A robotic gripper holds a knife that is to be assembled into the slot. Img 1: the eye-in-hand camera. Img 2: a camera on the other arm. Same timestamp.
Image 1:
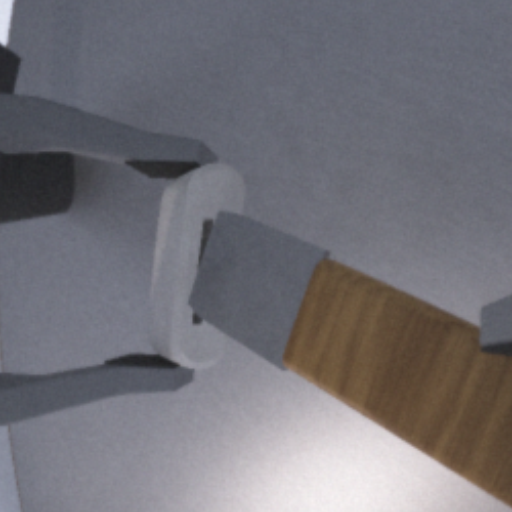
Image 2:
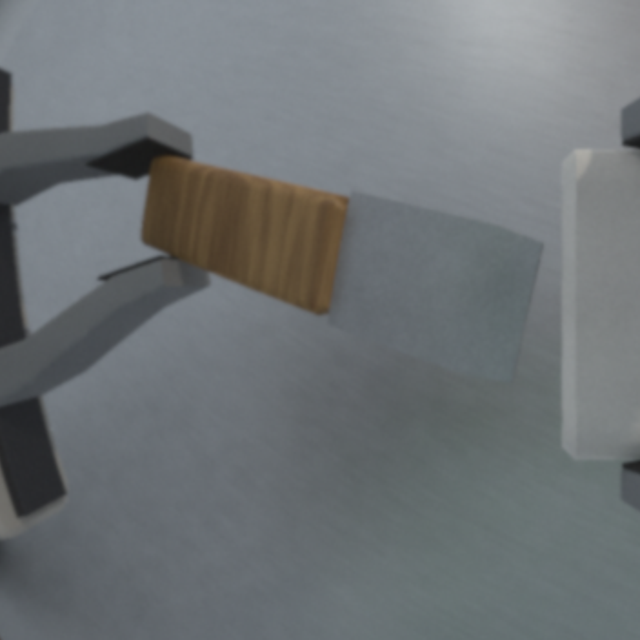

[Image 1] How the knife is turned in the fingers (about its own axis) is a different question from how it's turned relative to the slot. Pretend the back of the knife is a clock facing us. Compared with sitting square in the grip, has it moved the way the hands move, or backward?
It has moved backward, 3.0°.
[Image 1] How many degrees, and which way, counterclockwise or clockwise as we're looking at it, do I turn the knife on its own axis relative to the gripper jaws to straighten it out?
3.0 degrees clockwise
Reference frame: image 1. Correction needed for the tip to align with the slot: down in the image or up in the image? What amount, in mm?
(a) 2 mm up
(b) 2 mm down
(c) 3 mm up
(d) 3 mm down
d
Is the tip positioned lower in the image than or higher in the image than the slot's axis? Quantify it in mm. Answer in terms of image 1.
3 mm higher
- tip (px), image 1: (203, 257)
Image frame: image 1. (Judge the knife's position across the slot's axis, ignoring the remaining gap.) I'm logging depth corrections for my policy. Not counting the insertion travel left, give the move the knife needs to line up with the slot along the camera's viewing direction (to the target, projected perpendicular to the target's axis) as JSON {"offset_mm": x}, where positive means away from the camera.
{"offset_mm": 2}
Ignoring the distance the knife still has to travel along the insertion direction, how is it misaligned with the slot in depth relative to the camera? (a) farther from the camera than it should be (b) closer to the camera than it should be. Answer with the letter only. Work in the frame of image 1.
b
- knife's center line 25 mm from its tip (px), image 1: (262, 288)
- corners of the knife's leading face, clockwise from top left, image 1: (218, 211), (220, 212), (190, 303), (187, 303)
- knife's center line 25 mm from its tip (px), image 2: (401, 277)
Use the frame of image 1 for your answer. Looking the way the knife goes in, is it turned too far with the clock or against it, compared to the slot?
With it
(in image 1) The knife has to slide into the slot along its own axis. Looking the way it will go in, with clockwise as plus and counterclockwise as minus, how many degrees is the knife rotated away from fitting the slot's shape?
+6.6°
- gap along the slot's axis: 6 mm
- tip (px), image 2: (526, 314)
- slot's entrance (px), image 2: (562, 295)
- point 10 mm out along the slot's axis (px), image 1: (214, 271)
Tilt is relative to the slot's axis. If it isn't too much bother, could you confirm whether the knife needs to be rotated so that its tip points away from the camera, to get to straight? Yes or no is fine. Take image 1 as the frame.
Yes
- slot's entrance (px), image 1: (202, 271)
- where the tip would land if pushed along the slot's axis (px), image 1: (196, 258)
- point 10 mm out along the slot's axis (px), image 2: (502, 295)
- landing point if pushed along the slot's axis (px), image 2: (562, 314)
